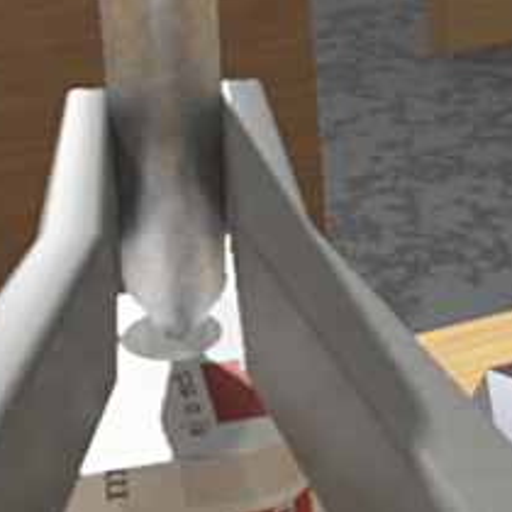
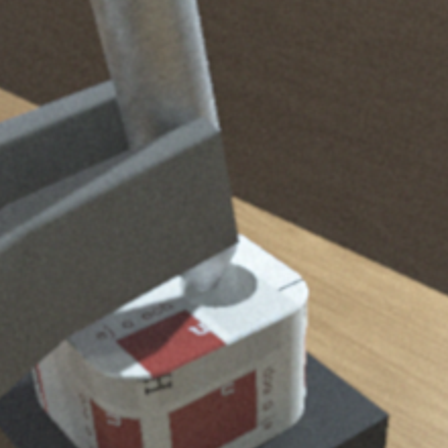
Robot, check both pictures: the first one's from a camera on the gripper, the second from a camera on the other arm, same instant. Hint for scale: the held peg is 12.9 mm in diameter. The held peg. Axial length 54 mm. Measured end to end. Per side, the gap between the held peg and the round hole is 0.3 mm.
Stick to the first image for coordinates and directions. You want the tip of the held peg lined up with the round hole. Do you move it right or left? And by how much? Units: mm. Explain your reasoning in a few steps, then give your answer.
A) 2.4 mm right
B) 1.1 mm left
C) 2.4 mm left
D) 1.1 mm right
Bottom at [179, 330], round hole at [171, 334]
Gap along the axis ≈ 2.0 mm
Pushed straight in, it lands at [181, 344]
Its miss has a component of 8.5 px right
Scale that way ≈ 7.85 px/mm
Offset = 8.5 / 7.85 = 1.1 mm
Final answer: B

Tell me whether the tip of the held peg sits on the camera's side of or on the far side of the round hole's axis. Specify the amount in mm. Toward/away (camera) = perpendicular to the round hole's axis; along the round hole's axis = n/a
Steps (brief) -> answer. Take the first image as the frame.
The first image: bottom at [179, 330], round hole at [171, 334]
The second image: bottom at [206, 282], round hole at [217, 284]
Let g be the gap along the axis, d the offset away from the first image's camera, and s the offset to the right in the first image
s ≈ 1.1 mm
In the first image it looks 0.3 mm out along the axis: 0.87 g + 0.49 d = 0.3
In the second image it looks -1.8 mm across the axis (right is positive): 0.87 d + 0.5 s = -1.8
Solving: g = 1.9 mm, d = -2.7 mm
Final answer: Camera's side, 2.7 mm

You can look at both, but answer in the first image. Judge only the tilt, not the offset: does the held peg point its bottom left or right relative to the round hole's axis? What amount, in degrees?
Left, 2°

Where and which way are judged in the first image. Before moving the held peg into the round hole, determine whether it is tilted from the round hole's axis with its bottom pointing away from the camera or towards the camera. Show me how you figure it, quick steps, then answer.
If it were straight, the held peg would be seen about 61° from end-on
It's seen about 51° from end-on
Its rear end leans 61 - 51 = 10° towards the camera, so its bottom points away from the camera
Final answer: Away
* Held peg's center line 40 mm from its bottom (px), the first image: [161, 47]
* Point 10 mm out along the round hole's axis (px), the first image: [163, 263]
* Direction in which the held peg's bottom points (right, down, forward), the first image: [0.07, 0.89, 0.45]
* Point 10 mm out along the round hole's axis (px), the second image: [215, 233]
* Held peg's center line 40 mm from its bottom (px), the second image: [157, 62]
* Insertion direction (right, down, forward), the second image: [0.00, 0.79, 0.61]
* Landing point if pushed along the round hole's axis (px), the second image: [206, 292]

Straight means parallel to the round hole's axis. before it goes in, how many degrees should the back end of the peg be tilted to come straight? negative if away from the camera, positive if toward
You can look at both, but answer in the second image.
-7°

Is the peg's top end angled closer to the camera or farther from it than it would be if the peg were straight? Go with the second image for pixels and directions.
It's angled closer to the camera.

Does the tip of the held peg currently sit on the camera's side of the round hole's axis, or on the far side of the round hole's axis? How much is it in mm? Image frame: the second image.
Camera's side, 2.3 mm

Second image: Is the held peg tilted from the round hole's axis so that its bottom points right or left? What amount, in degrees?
Right, 7°
